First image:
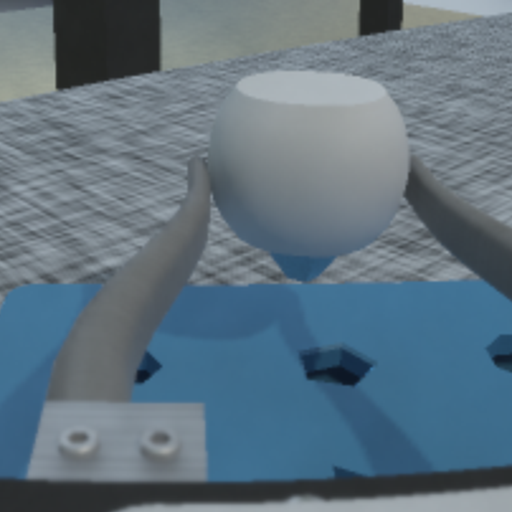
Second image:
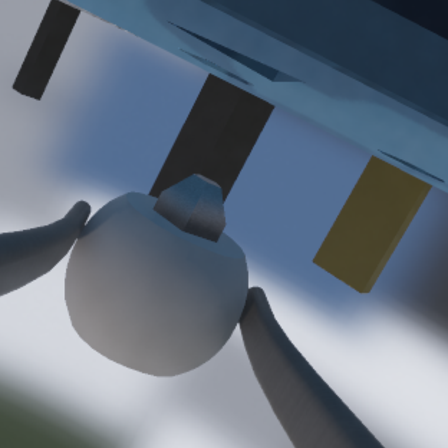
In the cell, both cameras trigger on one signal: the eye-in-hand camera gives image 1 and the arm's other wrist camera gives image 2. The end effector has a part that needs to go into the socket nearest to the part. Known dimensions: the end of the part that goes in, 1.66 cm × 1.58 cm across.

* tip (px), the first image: x=302, y=275
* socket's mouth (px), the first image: x=335, y=364
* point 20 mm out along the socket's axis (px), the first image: x=342, y=289
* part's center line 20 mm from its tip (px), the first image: x=306, y=191
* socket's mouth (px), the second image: x=218, y=68
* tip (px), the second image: x=207, y=180
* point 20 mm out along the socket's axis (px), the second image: x=178, y=147
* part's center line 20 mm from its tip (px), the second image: x=169, y=254
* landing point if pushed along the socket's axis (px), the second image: x=256, y=87
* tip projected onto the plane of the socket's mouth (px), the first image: x=296, y=365
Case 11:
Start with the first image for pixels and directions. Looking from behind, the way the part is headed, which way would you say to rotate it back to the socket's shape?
Counterclockwise.
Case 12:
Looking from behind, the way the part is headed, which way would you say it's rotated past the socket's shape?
Clockwise.
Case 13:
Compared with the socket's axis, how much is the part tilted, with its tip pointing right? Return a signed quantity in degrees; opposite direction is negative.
0
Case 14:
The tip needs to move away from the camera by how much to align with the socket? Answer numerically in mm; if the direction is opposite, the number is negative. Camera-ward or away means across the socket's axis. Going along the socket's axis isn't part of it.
2.0
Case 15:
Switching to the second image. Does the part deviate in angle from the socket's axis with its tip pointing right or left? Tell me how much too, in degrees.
0°
